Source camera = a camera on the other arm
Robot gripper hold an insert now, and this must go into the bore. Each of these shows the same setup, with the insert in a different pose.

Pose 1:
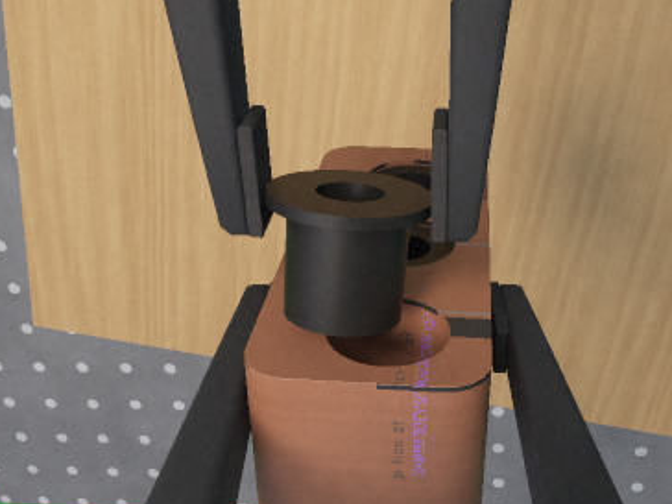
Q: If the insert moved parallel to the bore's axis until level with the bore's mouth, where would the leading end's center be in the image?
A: [342, 320]

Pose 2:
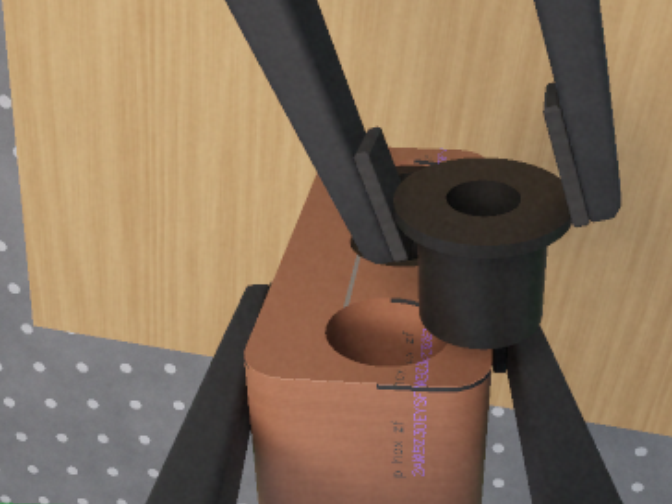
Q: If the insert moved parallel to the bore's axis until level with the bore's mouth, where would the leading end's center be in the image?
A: [478, 335]
